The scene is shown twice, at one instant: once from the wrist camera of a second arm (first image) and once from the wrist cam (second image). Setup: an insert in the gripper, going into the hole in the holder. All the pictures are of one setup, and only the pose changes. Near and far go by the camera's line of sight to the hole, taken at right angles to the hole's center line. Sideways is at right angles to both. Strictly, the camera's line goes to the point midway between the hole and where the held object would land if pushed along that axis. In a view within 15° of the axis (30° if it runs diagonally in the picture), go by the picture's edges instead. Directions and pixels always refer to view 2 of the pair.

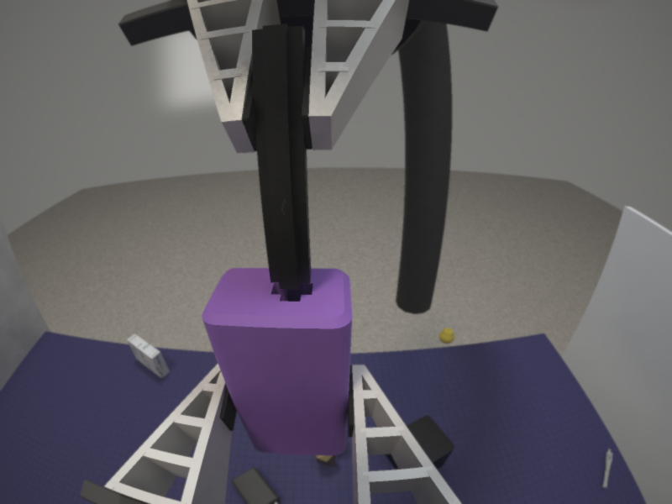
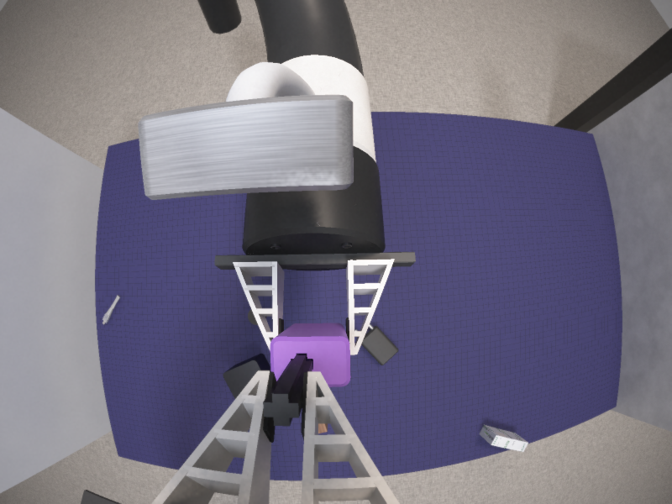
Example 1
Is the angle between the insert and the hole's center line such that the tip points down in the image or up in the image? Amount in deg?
0.0°

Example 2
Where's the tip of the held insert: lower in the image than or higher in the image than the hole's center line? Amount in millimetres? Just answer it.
0 mm

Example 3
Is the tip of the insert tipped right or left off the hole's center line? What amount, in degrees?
0.0°

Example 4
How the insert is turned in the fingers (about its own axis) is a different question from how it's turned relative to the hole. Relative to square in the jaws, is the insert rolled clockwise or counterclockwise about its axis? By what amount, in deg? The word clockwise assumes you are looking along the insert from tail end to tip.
0.0°
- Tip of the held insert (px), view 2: (301, 365)
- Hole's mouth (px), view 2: (301, 364)
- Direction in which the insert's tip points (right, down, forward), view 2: [-0.01, 0.14, 0.99]

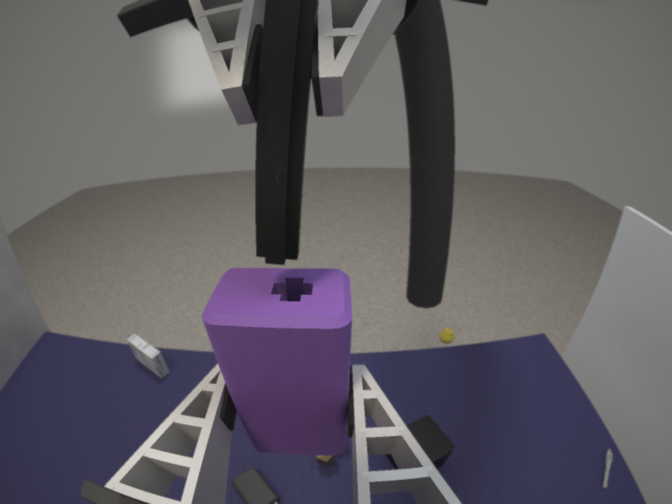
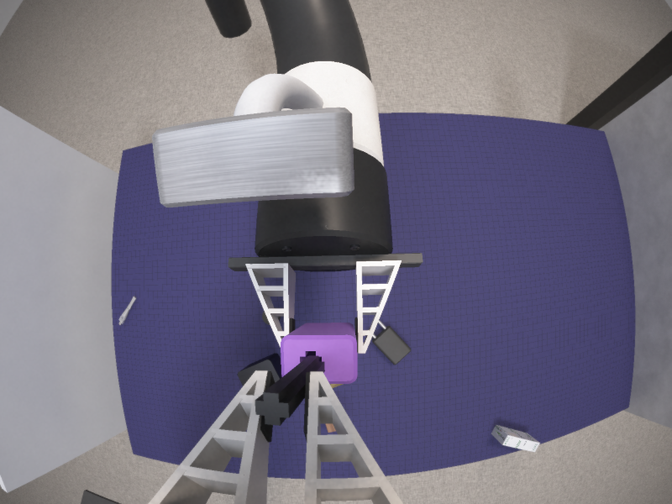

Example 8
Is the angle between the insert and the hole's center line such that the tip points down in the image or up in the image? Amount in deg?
0.1° down

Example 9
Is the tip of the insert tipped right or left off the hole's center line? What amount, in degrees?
5.6° right

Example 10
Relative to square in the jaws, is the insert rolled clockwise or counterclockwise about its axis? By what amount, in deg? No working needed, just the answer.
0.0°
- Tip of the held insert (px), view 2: (313, 366)
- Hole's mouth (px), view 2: (310, 361)
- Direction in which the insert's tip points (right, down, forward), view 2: [0.14, 0.14, 0.98]

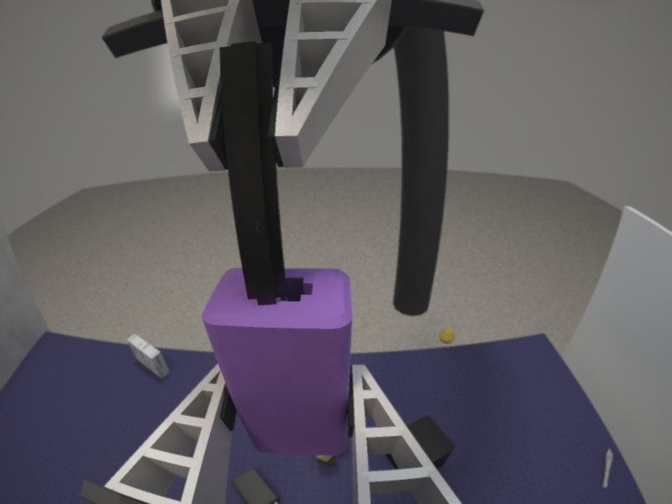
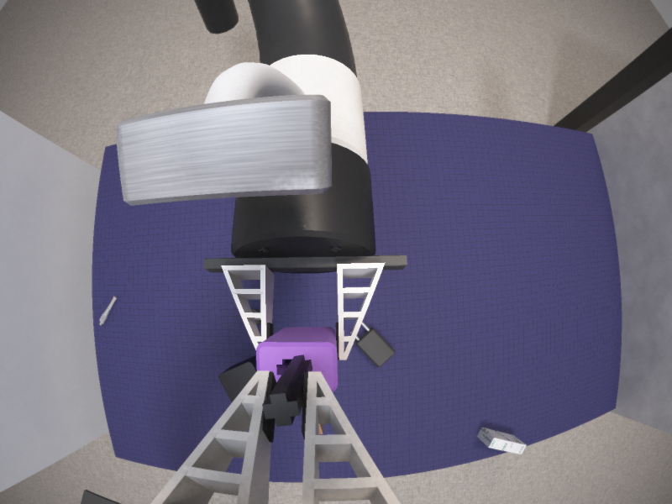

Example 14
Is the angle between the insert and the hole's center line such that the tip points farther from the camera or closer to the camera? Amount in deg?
0.0°

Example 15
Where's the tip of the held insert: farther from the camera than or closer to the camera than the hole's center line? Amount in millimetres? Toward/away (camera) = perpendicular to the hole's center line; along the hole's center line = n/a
4 mm closer

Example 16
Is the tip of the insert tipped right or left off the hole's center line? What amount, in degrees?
0.0°

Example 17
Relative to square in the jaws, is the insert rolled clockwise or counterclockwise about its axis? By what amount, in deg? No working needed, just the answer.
8.8° counterclockwise
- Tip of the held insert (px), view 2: (301, 365)
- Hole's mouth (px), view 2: (288, 370)
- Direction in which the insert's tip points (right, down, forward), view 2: [-0.01, 0.14, 0.99]

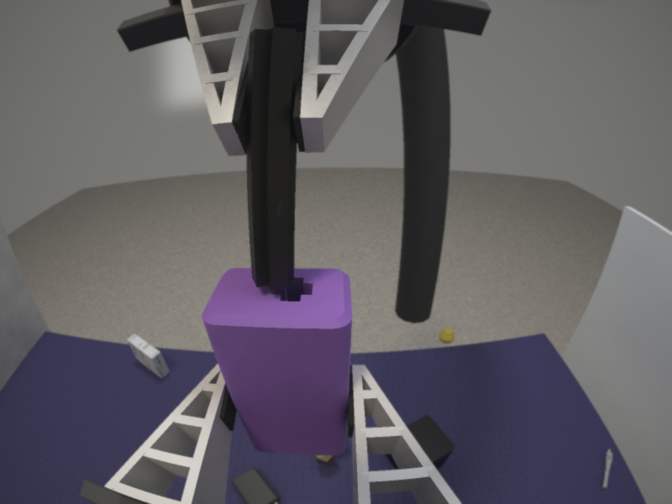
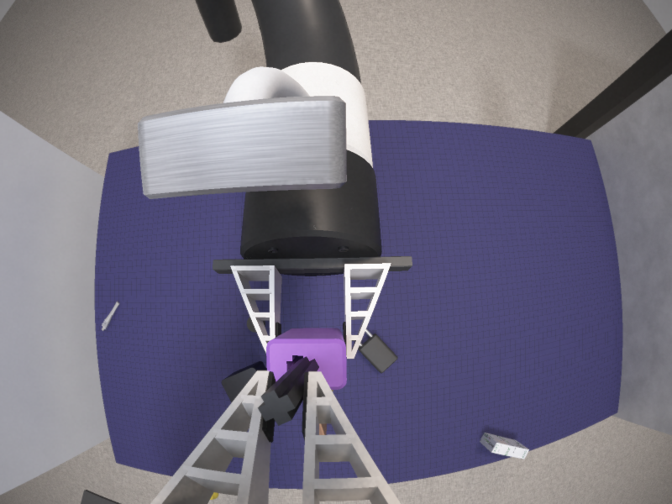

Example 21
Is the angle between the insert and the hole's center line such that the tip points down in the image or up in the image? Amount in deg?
0.5° up

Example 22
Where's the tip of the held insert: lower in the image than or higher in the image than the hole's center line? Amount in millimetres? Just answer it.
0 mm

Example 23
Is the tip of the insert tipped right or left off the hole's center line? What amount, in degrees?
4.2° right

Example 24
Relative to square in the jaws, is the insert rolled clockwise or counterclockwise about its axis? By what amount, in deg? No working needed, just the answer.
27.9° counterclockwise
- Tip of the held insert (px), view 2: (307, 367)
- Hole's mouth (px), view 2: (297, 366)
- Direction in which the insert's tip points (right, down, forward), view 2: [0.06, 0.16, 0.99]
